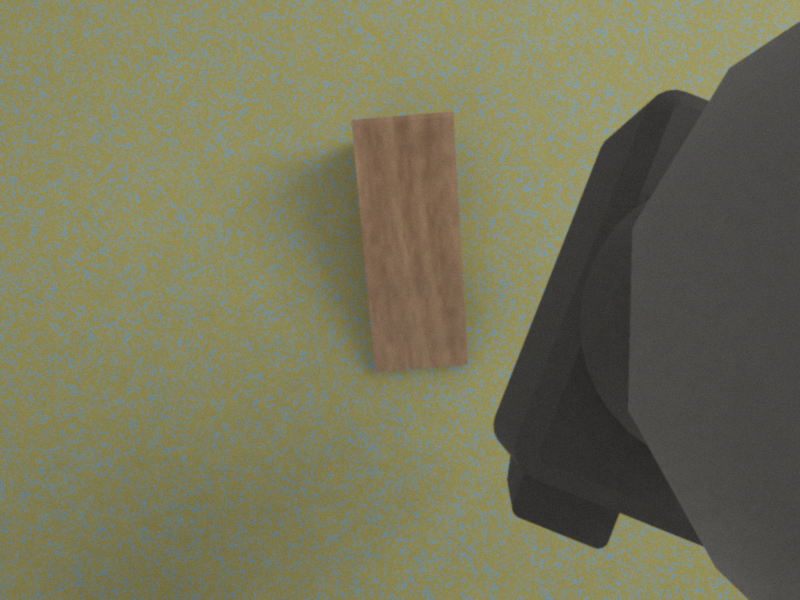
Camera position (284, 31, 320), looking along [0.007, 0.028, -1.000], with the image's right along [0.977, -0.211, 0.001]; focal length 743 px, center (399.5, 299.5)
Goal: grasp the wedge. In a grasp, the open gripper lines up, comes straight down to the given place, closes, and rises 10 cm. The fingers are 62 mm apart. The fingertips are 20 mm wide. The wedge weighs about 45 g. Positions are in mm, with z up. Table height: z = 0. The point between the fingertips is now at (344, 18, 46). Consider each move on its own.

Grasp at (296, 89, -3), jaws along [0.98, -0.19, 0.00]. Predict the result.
A finger hits the table on the way in.

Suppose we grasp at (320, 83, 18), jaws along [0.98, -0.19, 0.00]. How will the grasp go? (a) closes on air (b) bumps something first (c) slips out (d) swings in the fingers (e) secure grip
b

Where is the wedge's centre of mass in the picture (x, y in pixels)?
(409, 216)

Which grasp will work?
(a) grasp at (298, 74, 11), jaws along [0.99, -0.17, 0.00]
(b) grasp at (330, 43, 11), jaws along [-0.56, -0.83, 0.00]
(a)

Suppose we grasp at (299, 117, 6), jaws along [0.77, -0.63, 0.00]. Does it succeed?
No.

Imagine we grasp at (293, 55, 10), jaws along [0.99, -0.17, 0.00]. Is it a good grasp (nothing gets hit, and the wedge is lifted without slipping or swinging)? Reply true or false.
true

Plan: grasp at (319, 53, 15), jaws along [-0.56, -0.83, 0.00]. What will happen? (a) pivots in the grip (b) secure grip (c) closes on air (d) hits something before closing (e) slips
e

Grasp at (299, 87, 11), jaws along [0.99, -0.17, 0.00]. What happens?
It's held firmly, and lifts cleanly.

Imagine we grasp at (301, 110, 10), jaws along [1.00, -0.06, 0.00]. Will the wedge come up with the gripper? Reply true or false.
true

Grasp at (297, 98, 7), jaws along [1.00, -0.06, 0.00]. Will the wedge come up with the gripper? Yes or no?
Yes

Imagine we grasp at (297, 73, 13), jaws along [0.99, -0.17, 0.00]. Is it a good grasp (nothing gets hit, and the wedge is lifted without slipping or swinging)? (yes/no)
yes
